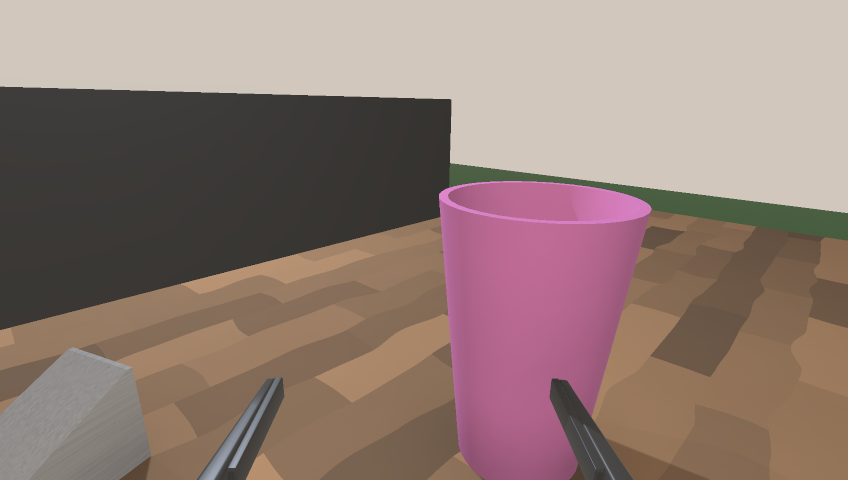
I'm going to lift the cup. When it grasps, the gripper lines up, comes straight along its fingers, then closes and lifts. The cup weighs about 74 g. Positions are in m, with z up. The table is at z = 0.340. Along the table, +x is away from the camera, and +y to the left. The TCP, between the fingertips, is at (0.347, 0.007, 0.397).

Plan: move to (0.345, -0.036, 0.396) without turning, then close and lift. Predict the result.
The fingers miss it, and close on air.

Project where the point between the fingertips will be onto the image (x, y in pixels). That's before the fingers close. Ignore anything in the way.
(551, 396)

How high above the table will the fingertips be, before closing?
0.056 m

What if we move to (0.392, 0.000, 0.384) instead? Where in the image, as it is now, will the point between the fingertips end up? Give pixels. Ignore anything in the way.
(436, 347)

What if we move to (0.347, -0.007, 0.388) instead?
(462, 411)

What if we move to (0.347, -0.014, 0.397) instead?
(484, 387)

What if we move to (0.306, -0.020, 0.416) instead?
(538, 430)
